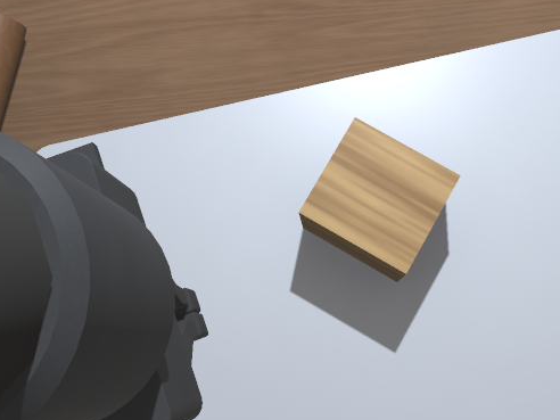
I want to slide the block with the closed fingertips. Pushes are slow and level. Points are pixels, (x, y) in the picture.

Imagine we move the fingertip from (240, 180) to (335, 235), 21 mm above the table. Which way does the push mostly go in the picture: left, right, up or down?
right

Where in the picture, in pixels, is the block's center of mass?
(377, 203)

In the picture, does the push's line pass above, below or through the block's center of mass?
Below it

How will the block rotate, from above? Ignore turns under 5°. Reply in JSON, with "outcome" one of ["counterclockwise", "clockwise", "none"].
{"outcome": "counterclockwise"}
